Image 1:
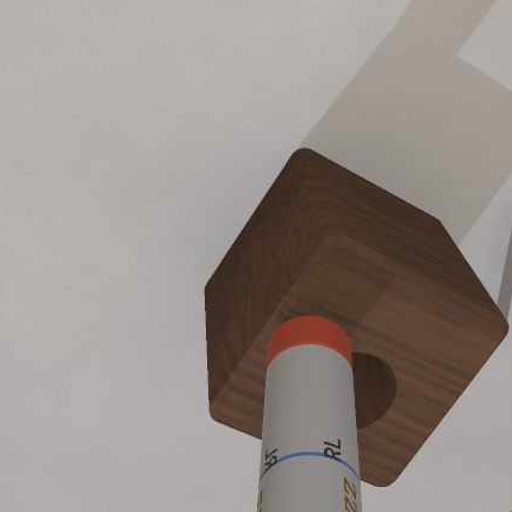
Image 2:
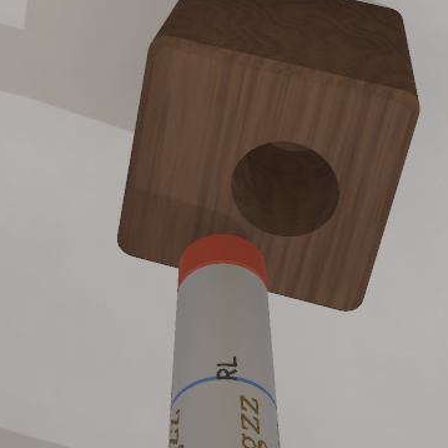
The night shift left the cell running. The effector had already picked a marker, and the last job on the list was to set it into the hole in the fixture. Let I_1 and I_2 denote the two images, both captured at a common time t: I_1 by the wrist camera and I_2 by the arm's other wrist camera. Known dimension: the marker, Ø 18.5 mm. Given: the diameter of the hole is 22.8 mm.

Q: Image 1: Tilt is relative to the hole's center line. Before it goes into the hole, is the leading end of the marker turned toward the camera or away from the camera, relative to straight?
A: toward

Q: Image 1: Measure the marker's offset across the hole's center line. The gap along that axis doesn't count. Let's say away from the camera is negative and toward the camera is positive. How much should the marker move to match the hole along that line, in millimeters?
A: -20.0 mm

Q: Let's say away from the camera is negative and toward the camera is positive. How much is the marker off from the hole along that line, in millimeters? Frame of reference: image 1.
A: +20.0 mm

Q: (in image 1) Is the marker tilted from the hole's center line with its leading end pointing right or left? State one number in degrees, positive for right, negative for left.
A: +10
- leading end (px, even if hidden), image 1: (309, 345)
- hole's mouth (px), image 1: (350, 392)
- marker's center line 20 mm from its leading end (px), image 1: (309, 417)
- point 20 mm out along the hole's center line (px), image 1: (369, 456)
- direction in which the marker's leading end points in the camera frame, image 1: [0.00, -0.40, 0.91]
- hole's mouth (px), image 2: (284, 190)
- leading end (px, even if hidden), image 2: (222, 265)
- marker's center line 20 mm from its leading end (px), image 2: (222, 340)
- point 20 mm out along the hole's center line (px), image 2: (276, 247)
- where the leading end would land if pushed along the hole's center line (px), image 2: (225, 252)
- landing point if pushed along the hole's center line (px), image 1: (306, 333)

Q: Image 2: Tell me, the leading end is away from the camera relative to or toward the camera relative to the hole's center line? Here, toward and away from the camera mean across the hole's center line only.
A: away

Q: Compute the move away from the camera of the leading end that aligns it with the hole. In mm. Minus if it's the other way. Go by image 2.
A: -18.5
